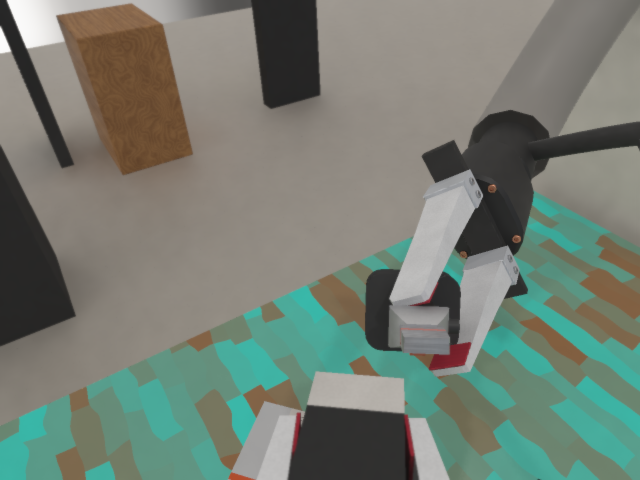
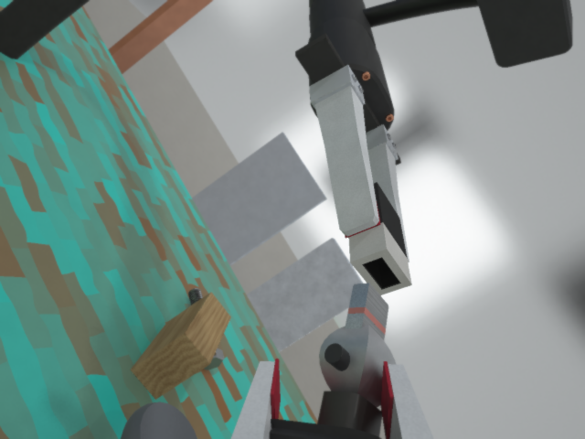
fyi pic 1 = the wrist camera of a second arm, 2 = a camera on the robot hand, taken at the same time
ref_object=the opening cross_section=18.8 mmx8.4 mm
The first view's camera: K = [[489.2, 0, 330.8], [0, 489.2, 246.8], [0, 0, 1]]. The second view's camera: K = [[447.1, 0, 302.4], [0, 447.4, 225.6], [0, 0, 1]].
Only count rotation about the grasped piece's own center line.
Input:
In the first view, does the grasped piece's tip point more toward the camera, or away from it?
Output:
Toward

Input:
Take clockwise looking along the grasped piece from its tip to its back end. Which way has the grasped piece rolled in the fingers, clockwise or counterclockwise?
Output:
Clockwise
